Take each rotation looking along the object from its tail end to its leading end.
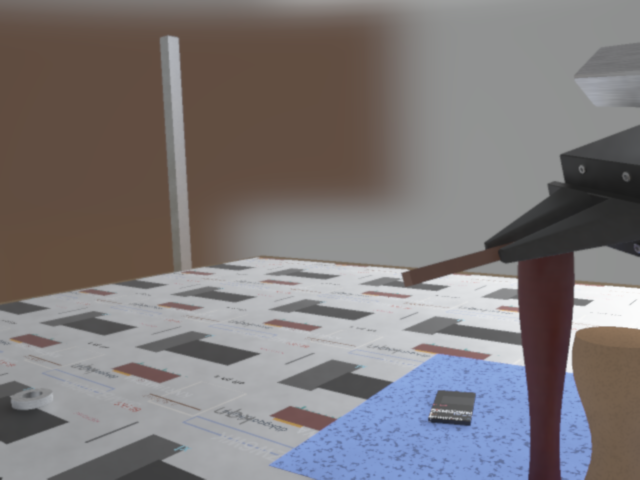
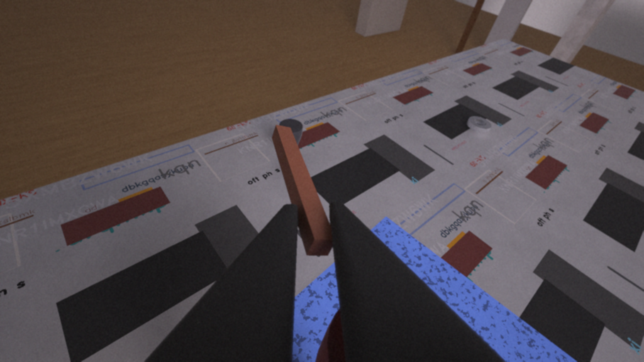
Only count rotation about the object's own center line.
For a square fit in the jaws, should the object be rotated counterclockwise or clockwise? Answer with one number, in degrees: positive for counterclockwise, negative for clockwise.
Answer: 22
